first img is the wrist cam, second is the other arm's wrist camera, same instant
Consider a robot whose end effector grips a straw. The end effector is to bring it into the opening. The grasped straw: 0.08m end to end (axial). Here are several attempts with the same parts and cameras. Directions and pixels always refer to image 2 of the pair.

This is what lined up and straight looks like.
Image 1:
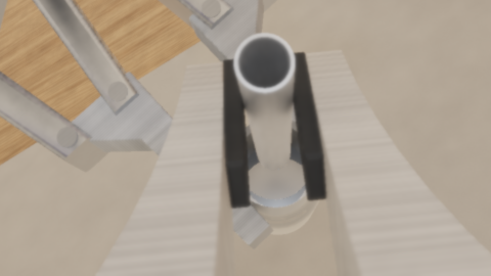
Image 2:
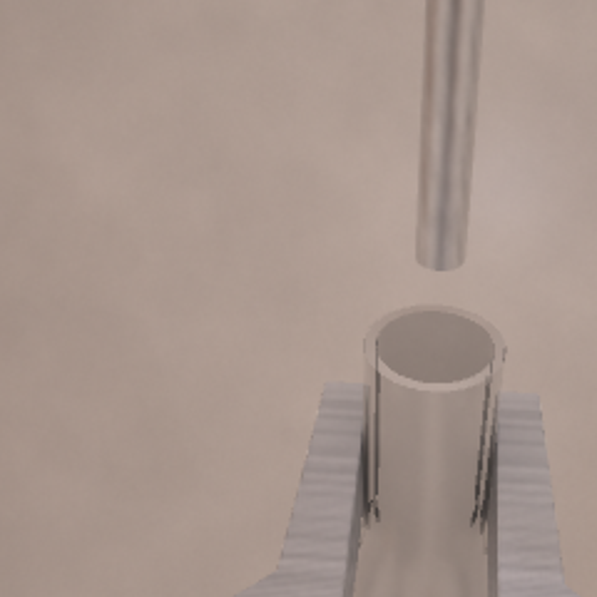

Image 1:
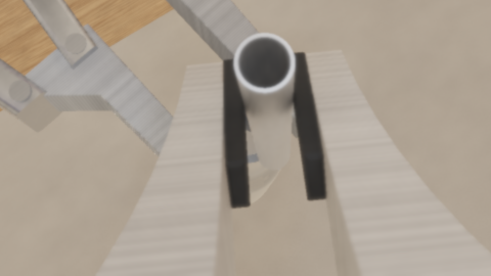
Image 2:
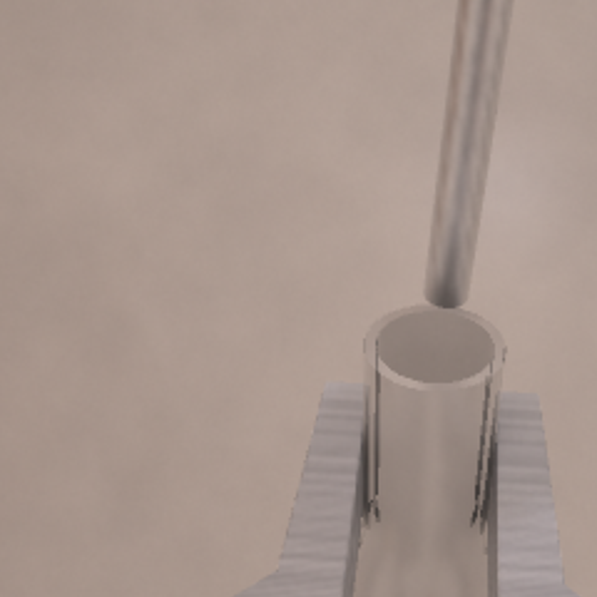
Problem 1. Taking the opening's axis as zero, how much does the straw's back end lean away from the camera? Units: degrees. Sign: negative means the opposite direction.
-3
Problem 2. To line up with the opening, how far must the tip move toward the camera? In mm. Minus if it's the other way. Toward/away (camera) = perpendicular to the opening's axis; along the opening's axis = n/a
+9.3
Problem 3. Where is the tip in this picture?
(446, 293)
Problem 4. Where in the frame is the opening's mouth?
(435, 345)

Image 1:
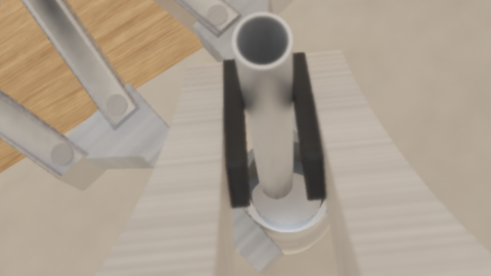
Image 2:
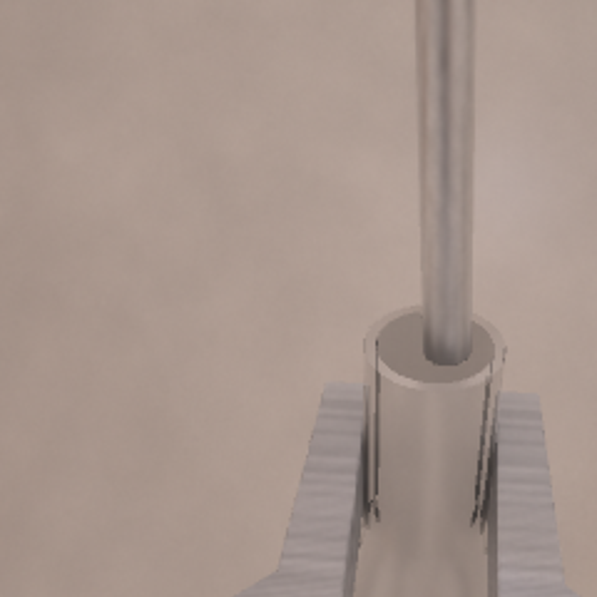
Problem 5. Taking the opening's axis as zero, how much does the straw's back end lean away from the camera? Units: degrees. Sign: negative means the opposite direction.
-4
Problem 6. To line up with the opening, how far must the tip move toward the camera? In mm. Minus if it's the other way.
-1.2
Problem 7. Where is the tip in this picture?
(447, 349)
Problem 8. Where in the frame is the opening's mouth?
(435, 345)

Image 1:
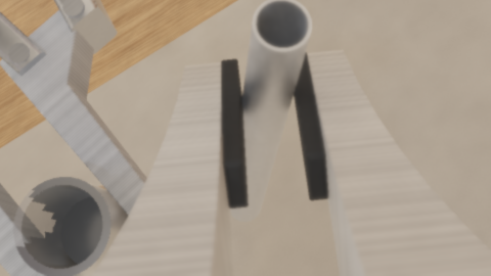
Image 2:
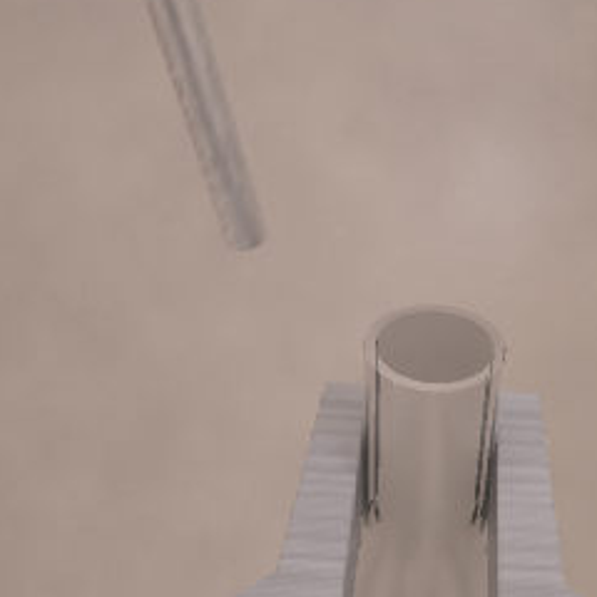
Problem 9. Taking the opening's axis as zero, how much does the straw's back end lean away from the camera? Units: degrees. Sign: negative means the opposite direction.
-2
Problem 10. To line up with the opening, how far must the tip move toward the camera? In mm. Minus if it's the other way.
+23.5
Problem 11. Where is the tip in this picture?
(247, 238)
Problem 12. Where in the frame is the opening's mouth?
(435, 345)

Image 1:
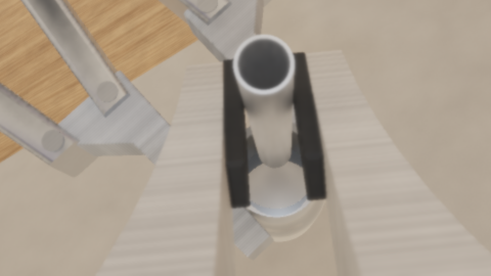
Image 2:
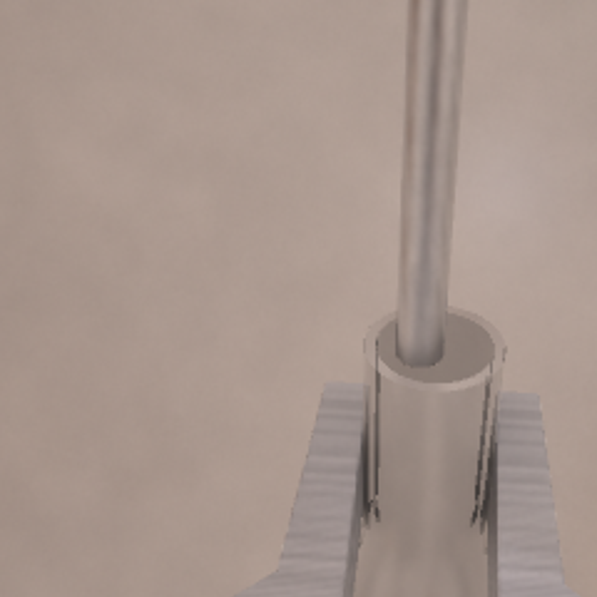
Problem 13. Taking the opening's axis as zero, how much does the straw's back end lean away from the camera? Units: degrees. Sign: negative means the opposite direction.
0
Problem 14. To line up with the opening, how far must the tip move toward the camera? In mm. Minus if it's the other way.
-2.2
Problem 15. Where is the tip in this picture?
(419, 352)
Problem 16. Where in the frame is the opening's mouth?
(435, 345)
